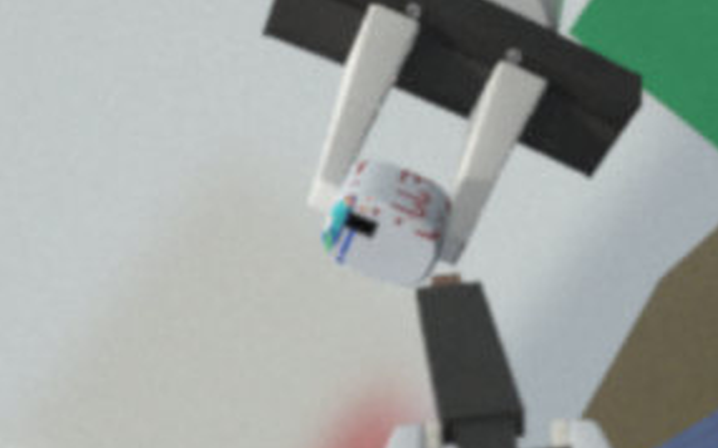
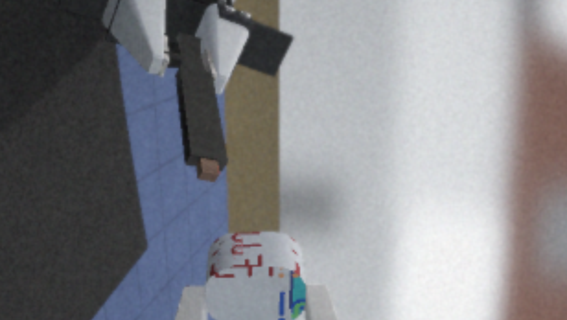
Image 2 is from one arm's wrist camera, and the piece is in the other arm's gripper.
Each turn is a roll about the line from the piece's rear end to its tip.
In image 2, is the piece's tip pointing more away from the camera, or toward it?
Toward
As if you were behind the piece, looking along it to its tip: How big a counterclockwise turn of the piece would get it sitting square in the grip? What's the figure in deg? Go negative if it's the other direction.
-1
